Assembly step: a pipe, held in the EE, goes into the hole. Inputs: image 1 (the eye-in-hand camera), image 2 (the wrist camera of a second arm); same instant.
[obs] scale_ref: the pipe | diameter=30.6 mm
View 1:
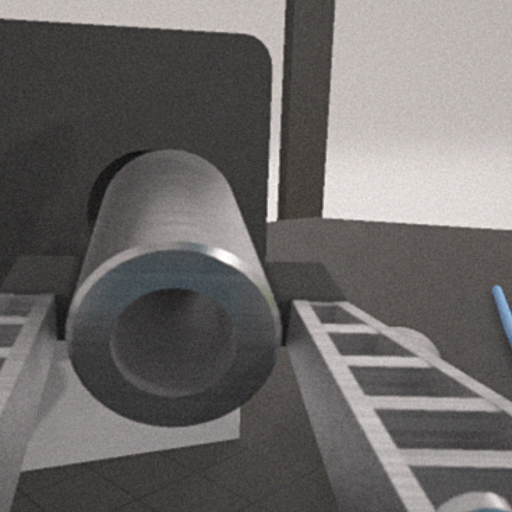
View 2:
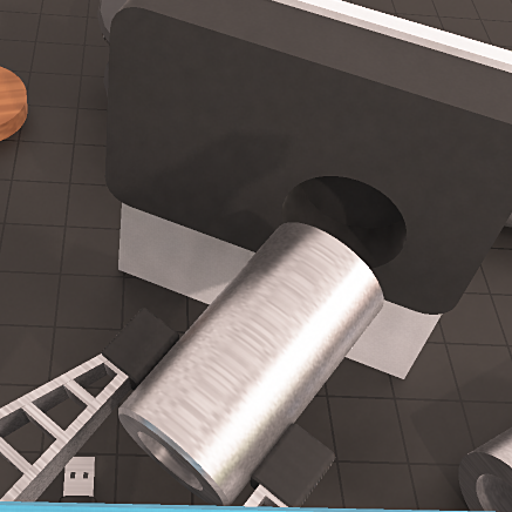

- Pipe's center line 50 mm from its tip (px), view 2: (192, 433)
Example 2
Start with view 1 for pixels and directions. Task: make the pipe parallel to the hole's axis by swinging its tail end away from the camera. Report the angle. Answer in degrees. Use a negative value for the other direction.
14
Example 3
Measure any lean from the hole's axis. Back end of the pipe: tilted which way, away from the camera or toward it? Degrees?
Toward the camera, 14°
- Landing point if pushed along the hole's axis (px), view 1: (148, 213)
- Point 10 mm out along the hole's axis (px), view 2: (332, 252)
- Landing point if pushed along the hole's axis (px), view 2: (343, 225)
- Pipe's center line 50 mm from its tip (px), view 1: (172, 320)
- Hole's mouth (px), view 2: (342, 225)
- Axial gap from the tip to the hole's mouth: 16 mm
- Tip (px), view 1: (168, 218)
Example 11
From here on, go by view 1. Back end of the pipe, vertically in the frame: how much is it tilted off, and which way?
17°, down
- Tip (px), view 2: (327, 270)
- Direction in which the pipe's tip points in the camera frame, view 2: [0.64, -0.68, 0.36]
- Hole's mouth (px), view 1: (148, 213)
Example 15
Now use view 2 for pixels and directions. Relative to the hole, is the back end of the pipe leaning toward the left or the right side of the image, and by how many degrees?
Toward the left side, 17 degrees
